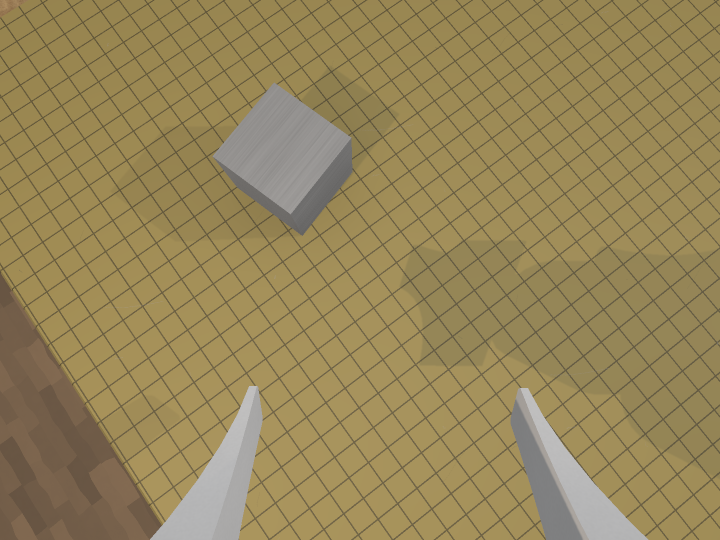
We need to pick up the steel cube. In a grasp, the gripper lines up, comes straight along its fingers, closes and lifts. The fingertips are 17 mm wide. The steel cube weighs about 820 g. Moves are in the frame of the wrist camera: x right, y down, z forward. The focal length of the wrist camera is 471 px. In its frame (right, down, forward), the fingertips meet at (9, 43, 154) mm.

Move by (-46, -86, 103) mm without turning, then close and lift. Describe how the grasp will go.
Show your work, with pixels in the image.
Open fingertips: (216, 191) and (368, 192)
Their height above the table: 13 mm
Way in: clear.
The fingers overlap it by 40 mm from their tips.
They meet a corner or a slope.
That's too steep for friction to hold.
Answer: It slips out as the fingers close.
